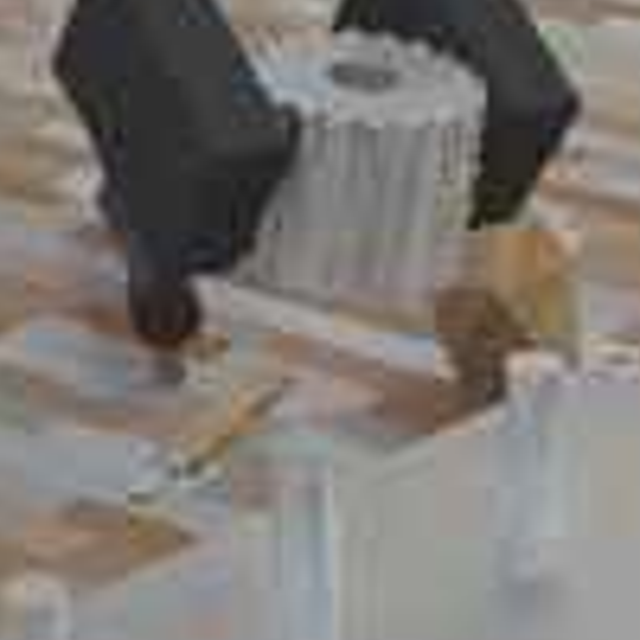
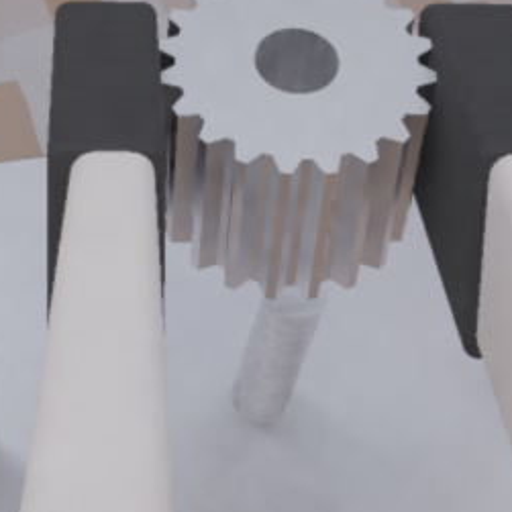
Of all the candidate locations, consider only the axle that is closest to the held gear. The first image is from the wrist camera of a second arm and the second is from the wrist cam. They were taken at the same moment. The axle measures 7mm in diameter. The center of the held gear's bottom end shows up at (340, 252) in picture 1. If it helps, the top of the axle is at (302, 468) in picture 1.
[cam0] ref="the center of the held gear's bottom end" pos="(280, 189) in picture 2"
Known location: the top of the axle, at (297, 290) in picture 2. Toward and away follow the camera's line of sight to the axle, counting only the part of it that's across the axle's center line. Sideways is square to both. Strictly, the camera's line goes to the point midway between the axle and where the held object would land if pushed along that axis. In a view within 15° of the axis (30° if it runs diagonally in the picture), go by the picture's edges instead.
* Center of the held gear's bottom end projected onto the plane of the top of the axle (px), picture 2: (246, 299)
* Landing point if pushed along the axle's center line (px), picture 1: (340, 450)
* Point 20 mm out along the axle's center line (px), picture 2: (329, 200)
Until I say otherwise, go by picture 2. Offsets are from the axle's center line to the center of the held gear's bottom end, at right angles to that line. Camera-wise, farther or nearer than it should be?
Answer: Nearer
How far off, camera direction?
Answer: 3 mm too close to the camera.
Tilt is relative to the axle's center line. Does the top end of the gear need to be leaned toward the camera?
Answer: Yes
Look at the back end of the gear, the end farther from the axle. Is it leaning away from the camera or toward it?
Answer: Away
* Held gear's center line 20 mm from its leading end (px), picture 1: (363, 79)
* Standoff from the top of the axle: 24 mm
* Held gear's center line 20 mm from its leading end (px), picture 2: (296, 62)
